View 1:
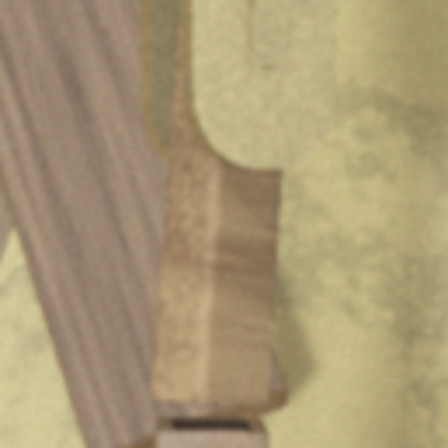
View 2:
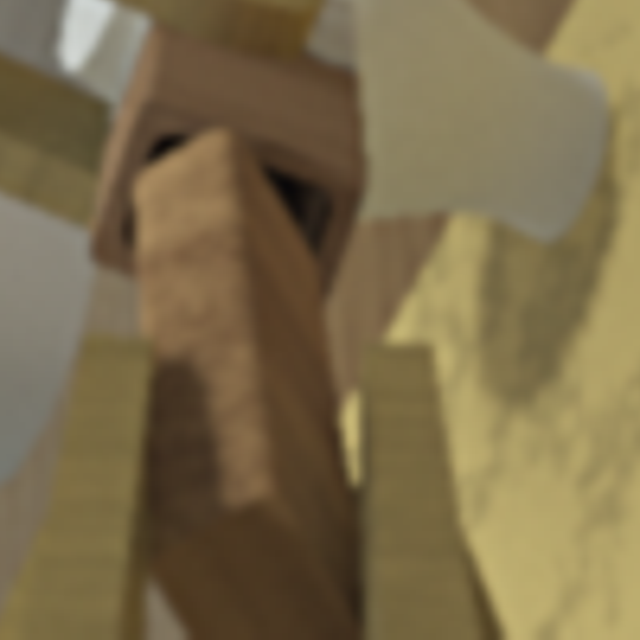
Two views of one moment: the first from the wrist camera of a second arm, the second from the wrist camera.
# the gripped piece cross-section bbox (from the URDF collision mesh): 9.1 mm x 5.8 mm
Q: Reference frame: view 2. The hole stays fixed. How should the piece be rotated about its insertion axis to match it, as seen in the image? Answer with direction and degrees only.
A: counterclockwise 40 degrees
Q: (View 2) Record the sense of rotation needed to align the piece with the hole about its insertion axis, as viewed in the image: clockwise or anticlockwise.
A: anticlockwise
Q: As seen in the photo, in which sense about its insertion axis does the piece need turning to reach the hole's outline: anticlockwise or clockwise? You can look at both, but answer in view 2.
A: anticlockwise
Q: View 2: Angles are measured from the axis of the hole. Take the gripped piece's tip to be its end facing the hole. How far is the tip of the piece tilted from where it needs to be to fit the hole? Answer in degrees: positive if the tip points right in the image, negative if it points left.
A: -4°
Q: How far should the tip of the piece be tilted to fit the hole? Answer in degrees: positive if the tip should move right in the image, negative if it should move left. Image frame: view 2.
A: +4°
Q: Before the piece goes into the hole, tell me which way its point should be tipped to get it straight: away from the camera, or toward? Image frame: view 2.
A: Away
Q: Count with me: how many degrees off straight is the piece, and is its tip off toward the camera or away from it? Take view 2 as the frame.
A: 5 degrees, toward the camera.
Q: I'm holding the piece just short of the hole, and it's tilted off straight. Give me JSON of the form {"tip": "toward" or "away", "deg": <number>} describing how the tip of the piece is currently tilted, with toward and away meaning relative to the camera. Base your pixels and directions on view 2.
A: {"tip": "toward", "deg": 5}
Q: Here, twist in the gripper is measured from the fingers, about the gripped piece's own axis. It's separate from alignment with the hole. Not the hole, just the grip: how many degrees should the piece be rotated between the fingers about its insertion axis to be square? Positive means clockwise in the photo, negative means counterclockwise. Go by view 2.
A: 32°
